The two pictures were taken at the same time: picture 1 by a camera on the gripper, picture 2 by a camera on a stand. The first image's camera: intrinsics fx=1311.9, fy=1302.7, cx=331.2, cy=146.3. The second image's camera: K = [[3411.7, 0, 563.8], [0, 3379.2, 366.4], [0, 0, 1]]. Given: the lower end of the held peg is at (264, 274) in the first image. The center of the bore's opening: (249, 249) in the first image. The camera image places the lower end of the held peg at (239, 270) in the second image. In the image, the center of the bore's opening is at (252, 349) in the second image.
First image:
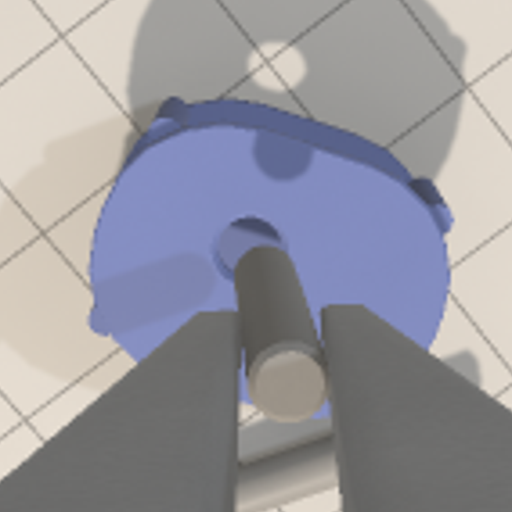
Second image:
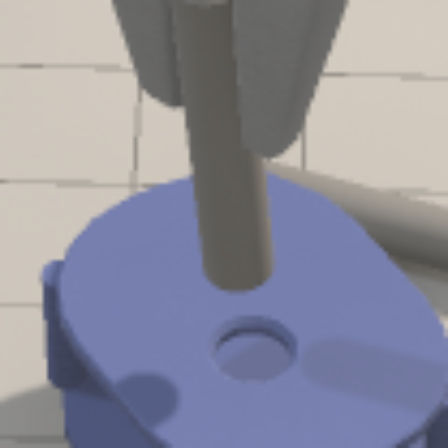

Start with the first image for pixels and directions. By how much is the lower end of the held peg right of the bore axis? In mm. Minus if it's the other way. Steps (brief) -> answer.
Tip at (264, 274), bore at (249, 249)
Gap along the axis ≈ 12.9 mm
Pushed straight in, it lands at (264, 249)
Its miss has a component of 14.7 px right
Scale that way ≈ 6.78 px/mm
Offset = 14.7 / 6.78 = 2.2 mm
So: 2.2
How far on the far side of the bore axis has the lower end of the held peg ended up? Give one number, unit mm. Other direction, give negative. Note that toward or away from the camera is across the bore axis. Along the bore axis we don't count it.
0.0
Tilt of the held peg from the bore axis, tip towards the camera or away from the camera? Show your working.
If it were straight, the held peg would be seen about 17° from end-on
It's seen about 13° from end-on
Its rear end leans 17 - 13 = 4° towards the camera, so its tip points away from the camera
So: Away
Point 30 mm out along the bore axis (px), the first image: (247, 313)
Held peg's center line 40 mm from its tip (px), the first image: (283, 358)
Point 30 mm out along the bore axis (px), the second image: (254, 180)
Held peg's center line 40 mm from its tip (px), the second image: (213, 34)
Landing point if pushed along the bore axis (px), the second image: (239, 340)
